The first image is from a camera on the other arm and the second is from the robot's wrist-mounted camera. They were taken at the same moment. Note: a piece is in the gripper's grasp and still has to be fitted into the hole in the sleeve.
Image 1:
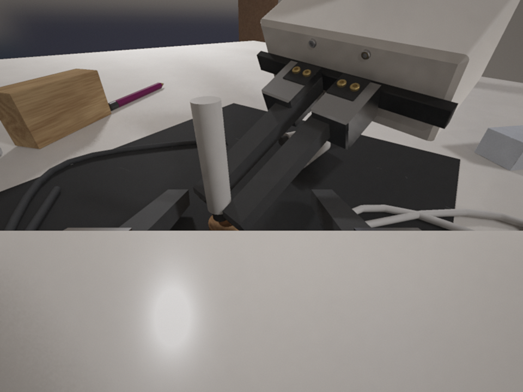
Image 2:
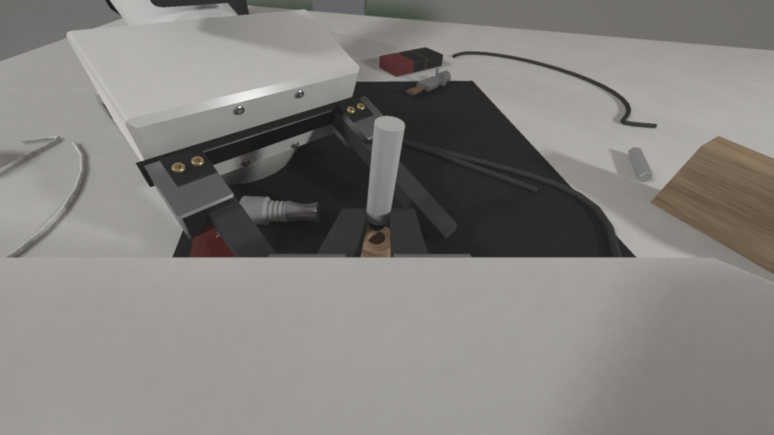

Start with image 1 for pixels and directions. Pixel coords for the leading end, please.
[221, 217]

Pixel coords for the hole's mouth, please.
[227, 220]

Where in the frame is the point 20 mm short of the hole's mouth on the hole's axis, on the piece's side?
[225, 192]

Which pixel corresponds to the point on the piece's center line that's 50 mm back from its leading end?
[209, 127]

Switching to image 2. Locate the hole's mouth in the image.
[376, 237]

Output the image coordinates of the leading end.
[376, 225]

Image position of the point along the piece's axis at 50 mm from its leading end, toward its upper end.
[386, 147]

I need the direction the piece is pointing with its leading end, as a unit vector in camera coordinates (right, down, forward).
[-0.12, 0.70, 0.70]

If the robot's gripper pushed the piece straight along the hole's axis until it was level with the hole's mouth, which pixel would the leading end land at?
[376, 232]

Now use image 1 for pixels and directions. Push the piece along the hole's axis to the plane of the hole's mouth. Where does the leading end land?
[221, 224]

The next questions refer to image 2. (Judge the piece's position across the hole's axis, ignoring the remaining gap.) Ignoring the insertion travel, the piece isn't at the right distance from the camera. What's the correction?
Bring it closer to the camera.

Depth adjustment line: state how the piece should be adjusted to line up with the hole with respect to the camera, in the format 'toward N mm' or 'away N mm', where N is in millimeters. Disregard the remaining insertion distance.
toward 4.1 mm

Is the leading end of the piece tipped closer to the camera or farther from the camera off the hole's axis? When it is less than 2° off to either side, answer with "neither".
neither

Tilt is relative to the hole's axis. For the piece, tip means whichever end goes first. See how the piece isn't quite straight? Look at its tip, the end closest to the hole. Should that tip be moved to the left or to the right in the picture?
Right

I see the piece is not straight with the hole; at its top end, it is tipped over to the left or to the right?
It is tipped to the right.

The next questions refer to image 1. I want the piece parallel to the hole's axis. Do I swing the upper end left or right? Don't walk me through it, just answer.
Right

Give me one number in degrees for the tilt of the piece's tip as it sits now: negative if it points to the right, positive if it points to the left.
-2°
